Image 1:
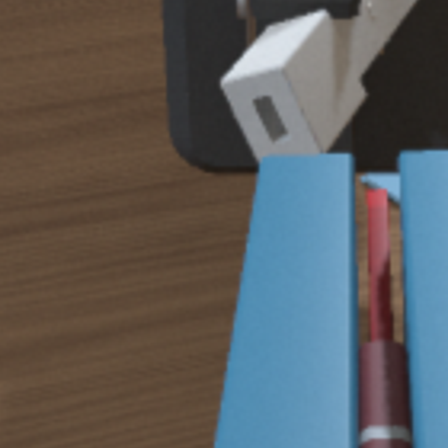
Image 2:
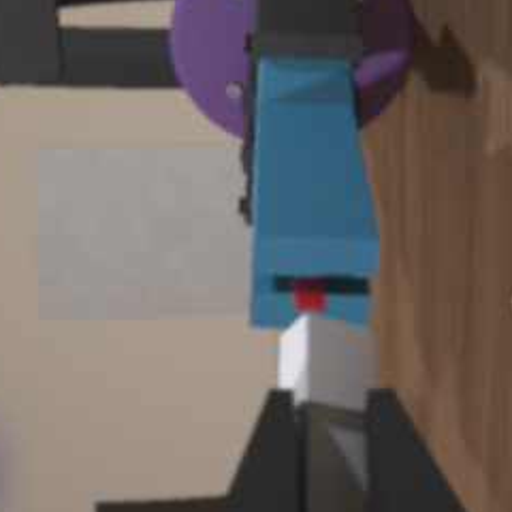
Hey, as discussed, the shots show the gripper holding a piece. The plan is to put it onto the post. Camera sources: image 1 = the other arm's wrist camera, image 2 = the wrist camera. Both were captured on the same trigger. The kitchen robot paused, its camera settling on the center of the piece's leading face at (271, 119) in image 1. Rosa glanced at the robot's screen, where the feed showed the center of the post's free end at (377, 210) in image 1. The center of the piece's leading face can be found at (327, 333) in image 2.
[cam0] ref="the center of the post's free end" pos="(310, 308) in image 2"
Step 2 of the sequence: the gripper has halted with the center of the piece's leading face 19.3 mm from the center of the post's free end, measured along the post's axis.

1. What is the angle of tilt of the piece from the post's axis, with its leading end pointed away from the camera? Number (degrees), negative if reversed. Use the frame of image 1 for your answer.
2

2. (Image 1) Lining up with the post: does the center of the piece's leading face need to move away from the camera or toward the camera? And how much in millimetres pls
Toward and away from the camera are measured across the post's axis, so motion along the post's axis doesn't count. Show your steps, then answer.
Image 1: leading end at (271, 119), post at (377, 210)
Image 2: leading end at (327, 333), post at (310, 308)
Let g be the gap along the axis, d the offset away from image 1's camera, and s the offset to the right in image 1
s ≈ -10.9 mm
In image 1 it looks 9.8 mm out along the axis: 0.54 g - 0.84 d - 0.05 s = 9.8
In image 2 it looks 3.8 mm out along the axis: 0.63 g + 0.05 d + 0.77 s = 3.8
Solving: g = 19.2 mm, d = 1.4 mm
So: 1.4 mm toward

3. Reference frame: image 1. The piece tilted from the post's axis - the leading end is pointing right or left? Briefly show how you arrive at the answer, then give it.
Leading end at (271, 119)
20 mm back along its center line: (337, 36)
If it were straight, that would be at (277, 34)
The difference has a component of 59.6 px right
At about 8.6 px/mm, that's 59.6 / 8.6 = 6.9 mm
Its tail end leans asin(6.9 / 20) = 20° that way, so its leading end points left
So: Left

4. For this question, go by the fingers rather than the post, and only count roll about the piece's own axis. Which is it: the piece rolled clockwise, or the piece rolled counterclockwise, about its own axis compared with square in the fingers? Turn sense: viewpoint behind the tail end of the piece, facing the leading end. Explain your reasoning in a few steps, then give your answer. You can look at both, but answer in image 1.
Across its leading end, its midline runs from (248, 73) to (293, 165)
Square in the fingers, that would run from (269, 73) to (273, 165)
So it's rolled about 25° clockwise
So: Clockwise

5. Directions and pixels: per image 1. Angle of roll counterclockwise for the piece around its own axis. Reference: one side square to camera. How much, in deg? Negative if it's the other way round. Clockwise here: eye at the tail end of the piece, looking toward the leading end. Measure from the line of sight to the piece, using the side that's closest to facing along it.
31

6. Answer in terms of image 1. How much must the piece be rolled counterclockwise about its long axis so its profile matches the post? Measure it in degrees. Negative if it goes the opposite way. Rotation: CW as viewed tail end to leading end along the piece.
23
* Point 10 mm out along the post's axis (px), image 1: (376, 155)
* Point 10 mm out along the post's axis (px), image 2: (313, 346)
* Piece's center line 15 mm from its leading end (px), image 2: (328, 428)
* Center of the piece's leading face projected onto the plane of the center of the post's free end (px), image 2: (320, 256)
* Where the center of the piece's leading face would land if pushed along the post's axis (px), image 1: (263, 220)
